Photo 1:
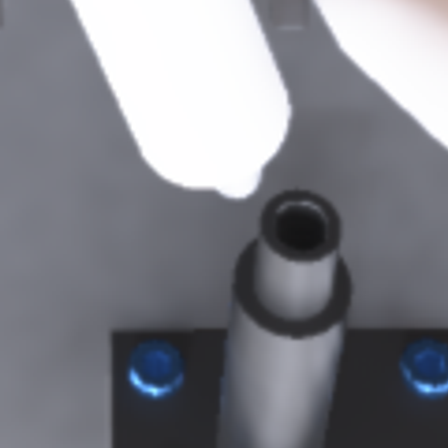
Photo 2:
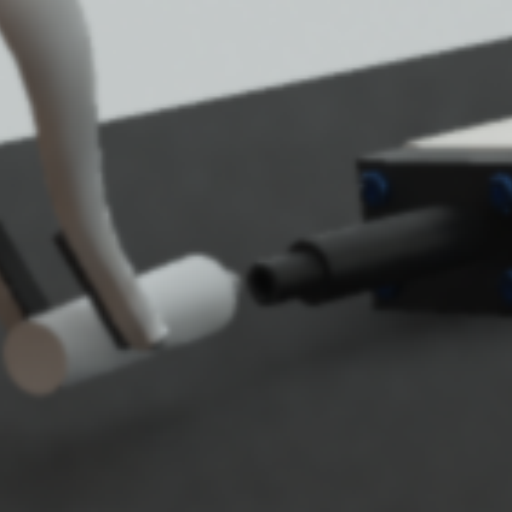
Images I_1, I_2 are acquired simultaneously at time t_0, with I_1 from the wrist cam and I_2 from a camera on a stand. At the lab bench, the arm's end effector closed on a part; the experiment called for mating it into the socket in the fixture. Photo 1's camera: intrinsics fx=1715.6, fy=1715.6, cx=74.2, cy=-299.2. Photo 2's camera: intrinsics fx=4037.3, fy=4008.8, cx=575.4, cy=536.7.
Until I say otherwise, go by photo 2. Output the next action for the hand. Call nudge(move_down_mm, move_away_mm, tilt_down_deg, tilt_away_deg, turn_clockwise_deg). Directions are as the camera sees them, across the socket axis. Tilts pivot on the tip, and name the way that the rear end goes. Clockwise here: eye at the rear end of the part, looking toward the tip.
nudge(1.6, 7.4, -3, 16, 0)
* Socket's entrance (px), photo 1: (300, 225)
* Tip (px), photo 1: (238, 178)
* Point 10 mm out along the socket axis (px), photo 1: (309, 168)
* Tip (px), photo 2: (231, 283)
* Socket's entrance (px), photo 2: (262, 284)
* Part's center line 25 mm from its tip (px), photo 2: (152, 313)
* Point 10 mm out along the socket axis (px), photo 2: (220, 296)
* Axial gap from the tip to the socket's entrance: 13.3 mm
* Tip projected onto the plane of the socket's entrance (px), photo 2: (288, 268)
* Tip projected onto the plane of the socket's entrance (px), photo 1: (231, 255)
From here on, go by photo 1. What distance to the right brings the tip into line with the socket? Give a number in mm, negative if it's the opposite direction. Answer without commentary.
6.2
